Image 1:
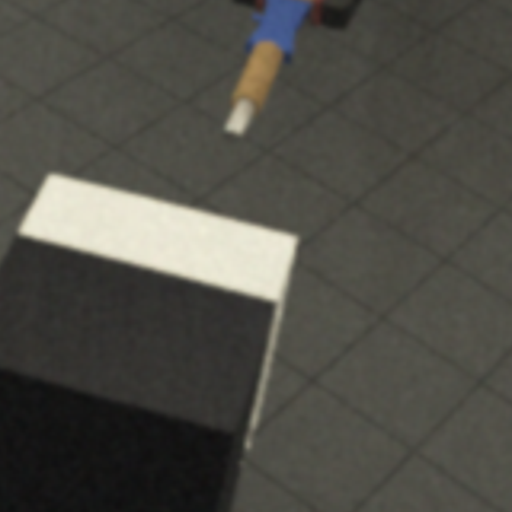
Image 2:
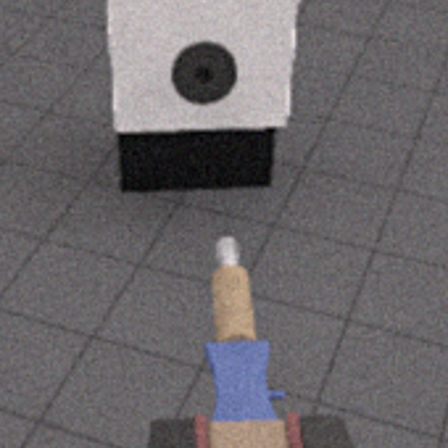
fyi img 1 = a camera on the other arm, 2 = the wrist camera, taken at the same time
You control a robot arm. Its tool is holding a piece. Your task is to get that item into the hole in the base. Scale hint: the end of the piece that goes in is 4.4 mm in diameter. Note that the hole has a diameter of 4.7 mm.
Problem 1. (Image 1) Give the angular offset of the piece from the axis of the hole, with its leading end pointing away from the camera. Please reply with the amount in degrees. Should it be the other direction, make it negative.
6
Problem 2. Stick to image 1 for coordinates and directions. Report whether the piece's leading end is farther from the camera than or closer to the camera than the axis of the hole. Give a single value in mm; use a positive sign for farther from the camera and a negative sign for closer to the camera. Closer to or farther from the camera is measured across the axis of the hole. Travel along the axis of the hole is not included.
2.0
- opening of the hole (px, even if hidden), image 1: (158, 317)
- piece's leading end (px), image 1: (232, 137)
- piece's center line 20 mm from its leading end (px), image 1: (256, 79)
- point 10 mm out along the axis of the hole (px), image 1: (172, 281)
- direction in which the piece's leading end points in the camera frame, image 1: [-0.38, 0.76, -0.53]
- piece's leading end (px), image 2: (226, 245)
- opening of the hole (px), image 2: (204, 75)
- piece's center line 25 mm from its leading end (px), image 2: (235, 329)
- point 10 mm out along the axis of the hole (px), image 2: (207, 98)
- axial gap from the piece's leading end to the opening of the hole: 59.4 mm
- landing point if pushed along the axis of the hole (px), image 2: (204, 83)
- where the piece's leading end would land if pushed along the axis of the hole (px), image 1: (157, 325)
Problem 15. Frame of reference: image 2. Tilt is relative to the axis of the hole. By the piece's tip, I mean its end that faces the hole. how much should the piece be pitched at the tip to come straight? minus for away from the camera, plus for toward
+6°
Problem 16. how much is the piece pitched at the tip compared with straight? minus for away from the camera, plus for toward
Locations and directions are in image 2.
-6°
